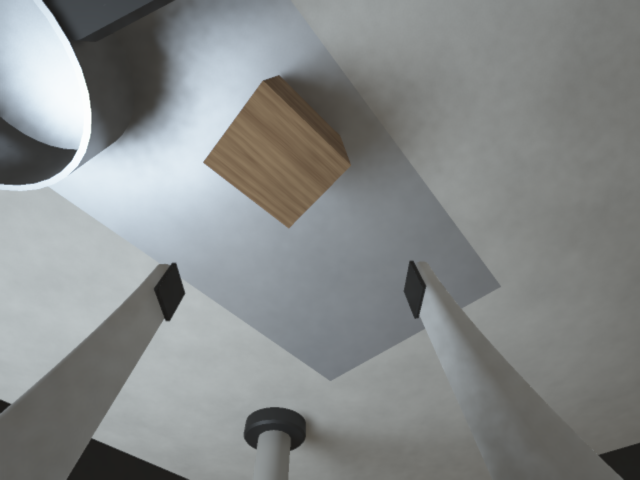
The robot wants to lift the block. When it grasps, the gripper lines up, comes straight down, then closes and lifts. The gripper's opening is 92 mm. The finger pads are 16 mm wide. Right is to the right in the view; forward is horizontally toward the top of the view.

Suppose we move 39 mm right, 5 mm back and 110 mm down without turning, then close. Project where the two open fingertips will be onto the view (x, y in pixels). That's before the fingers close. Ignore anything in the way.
(293, 190) and (417, 190)

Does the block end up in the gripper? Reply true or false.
false

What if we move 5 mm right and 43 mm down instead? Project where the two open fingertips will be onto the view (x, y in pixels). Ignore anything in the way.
(221, 227) and (393, 226)

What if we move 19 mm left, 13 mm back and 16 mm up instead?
(124, 331) and (363, 328)

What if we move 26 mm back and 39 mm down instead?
(219, 271) and (380, 270)

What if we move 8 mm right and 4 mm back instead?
(202, 284) and (423, 282)
